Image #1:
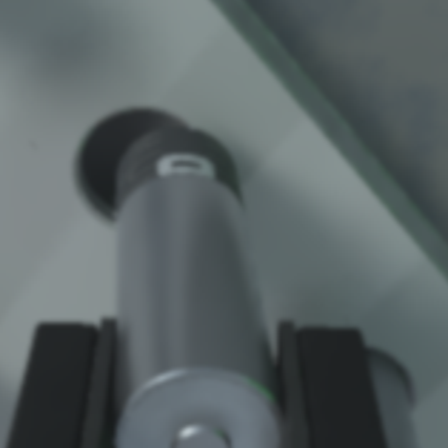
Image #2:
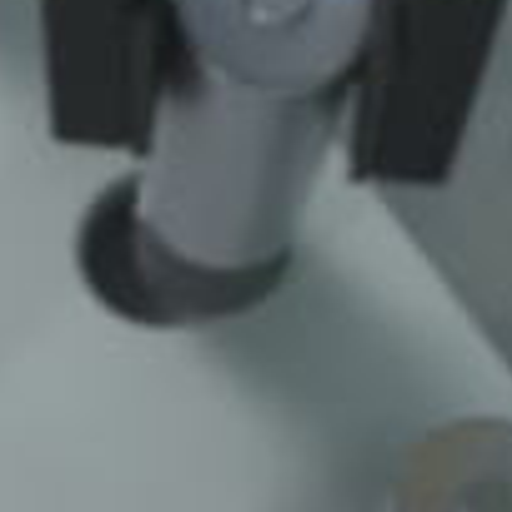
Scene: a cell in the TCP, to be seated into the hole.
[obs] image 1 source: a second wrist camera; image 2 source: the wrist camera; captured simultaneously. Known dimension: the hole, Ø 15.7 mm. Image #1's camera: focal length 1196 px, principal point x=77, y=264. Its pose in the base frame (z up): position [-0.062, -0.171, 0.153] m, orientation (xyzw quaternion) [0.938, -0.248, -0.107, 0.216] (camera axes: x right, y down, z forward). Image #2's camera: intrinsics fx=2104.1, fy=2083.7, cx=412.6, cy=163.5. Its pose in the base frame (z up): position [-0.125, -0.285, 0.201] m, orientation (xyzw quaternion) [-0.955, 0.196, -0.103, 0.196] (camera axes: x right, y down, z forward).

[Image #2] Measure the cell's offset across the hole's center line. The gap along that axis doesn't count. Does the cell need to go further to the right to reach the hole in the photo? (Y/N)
N
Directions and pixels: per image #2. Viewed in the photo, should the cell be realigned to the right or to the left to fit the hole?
Left
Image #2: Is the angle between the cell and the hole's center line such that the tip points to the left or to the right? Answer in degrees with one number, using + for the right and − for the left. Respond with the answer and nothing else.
-3
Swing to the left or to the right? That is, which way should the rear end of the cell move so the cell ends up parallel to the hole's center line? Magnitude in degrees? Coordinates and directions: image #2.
3 degrees left
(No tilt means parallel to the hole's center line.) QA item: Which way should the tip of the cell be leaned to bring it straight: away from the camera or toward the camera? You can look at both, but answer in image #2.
The tip should be leaned 2° toward the camera.
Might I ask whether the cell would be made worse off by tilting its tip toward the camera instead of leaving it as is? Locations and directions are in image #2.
No
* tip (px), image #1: x=176, y=181
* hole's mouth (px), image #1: x=142, y=172
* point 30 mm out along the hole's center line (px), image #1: x=127, y=293
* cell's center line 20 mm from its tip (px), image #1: x=184, y=263
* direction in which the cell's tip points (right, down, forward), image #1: [0.03, -0.49, 0.87]
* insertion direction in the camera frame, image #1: [0.09, -0.46, 0.88]
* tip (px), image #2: x=212, y=242
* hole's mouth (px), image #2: x=166, y=246
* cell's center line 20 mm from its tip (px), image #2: x=233, y=160
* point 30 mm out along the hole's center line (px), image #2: x=171, y=104
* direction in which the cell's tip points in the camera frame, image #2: [-0.18, 0.38, 0.91]
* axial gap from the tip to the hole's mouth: 2 mm
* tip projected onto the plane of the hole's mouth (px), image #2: x=211, y=252
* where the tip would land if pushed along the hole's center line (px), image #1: x=177, y=173
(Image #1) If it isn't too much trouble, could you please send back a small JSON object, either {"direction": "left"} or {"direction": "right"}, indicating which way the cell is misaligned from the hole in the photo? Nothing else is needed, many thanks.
{"direction": "right"}
